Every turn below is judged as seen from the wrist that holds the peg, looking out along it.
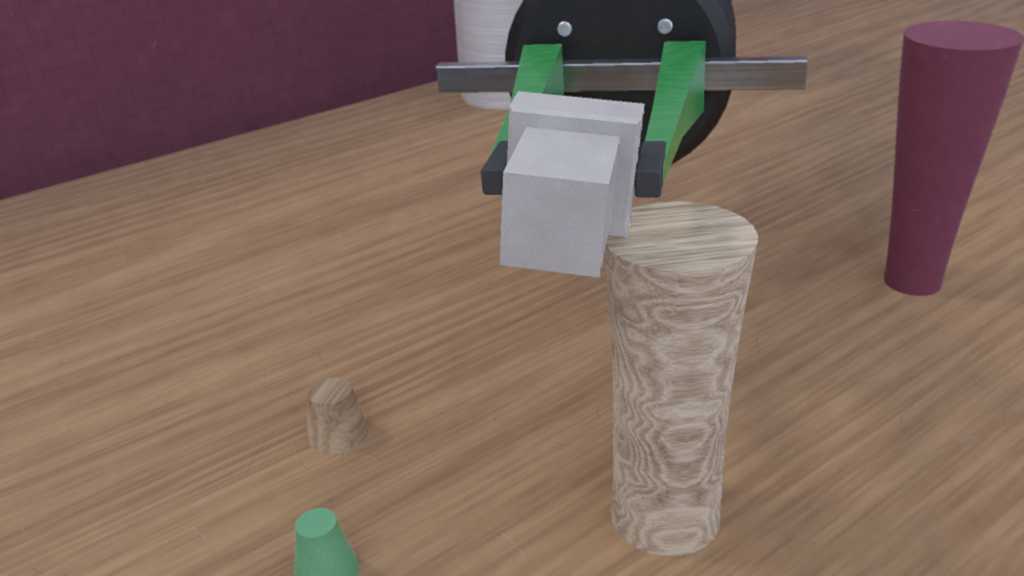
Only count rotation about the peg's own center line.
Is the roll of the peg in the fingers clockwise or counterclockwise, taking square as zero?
counterclockwise
